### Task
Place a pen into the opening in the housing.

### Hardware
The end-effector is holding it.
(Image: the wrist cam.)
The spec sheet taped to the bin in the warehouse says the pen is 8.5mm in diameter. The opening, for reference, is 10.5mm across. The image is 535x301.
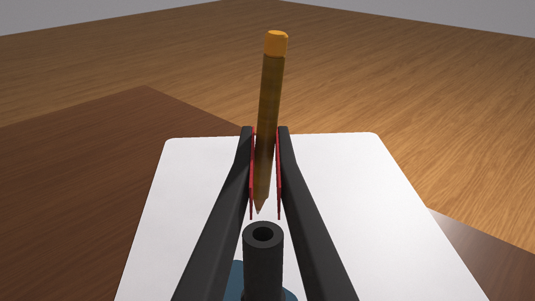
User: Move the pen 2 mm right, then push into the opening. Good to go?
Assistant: No. Swing the pen's tail end 5 degrees left, pivoting on its leading end. Then make that move, and guide it straight in.
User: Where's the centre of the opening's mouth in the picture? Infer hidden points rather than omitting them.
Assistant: (262, 233)
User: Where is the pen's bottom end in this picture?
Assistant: (257, 213)
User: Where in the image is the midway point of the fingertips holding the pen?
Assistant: (265, 140)
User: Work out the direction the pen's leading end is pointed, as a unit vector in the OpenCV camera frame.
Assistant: [-0.09, 0.87, 0.49]
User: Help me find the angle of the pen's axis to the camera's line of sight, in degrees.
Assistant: 51 degrees
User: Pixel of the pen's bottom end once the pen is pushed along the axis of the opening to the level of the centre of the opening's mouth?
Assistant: (257, 233)
